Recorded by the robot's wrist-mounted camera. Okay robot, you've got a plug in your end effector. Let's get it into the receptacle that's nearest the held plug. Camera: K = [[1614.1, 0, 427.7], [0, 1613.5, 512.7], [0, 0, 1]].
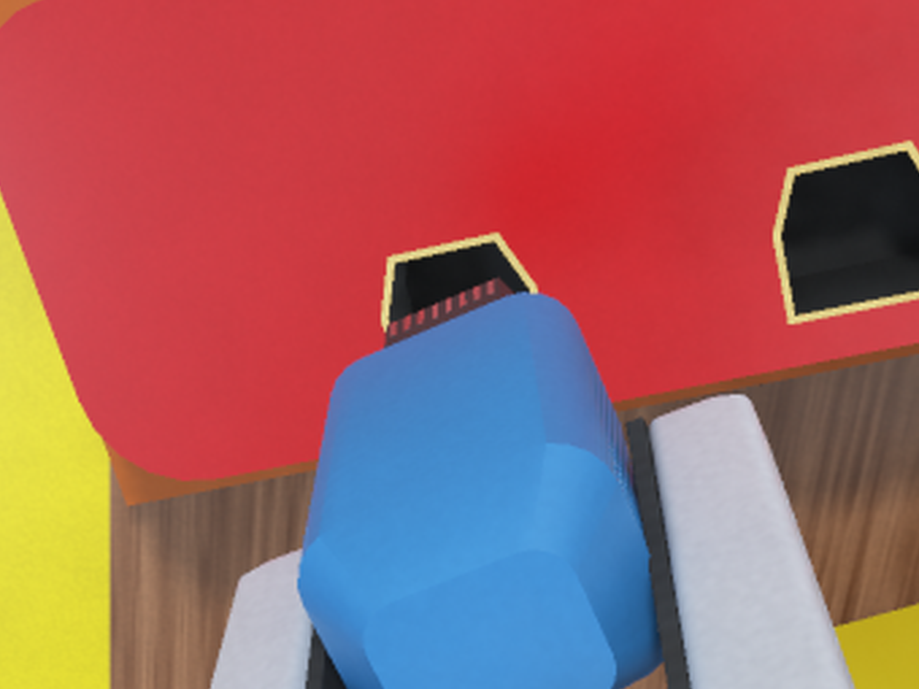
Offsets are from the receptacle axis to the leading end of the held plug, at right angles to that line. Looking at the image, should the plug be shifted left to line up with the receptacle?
Yes
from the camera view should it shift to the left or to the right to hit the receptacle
to the left
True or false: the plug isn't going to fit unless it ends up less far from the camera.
False
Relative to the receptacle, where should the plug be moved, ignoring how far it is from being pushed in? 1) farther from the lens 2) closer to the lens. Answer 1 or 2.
1
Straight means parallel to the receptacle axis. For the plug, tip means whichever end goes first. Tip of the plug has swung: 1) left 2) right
1
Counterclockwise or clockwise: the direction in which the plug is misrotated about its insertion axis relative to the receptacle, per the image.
counterclockwise
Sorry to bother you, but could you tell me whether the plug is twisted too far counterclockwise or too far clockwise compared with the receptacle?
Counterclockwise
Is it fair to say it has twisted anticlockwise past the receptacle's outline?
Yes
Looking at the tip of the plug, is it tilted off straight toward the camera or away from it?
Away
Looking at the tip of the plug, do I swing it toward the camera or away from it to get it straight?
Toward
